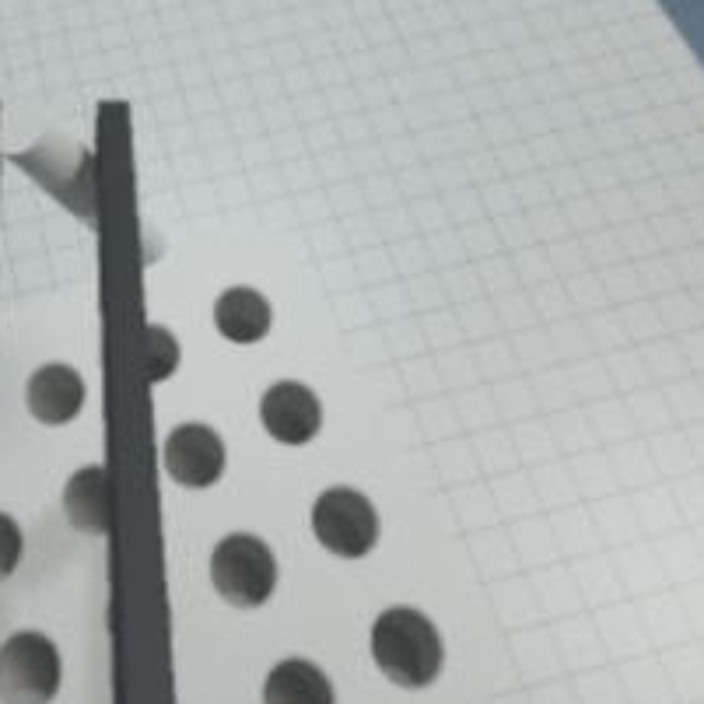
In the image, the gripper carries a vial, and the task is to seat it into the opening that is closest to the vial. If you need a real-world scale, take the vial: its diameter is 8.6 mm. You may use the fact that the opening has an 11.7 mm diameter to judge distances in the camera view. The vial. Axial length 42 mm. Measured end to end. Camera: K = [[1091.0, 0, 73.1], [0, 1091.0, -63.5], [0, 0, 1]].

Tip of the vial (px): [145, 243]
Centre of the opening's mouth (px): [149, 352]
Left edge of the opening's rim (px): [120, 353]
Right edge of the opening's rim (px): [178, 352]
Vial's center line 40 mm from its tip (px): [26, 132]
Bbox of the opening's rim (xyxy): [120, 323, 178, 382]
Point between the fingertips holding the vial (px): [48, 129]
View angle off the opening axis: 18 deg
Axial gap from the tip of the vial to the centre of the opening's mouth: 56.2 mm
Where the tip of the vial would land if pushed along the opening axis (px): [149, 358]

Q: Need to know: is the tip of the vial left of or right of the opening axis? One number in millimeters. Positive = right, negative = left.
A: -0.1

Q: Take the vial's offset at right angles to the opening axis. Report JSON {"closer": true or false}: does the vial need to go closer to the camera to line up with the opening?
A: {"closer": false}

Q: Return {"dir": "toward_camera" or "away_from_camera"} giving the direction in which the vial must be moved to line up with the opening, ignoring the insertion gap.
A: {"dir": "away_from_camera"}

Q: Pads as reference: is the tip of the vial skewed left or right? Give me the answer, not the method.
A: Right

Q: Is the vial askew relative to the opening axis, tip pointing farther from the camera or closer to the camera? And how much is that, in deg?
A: 0 deg

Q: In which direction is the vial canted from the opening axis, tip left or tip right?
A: Right
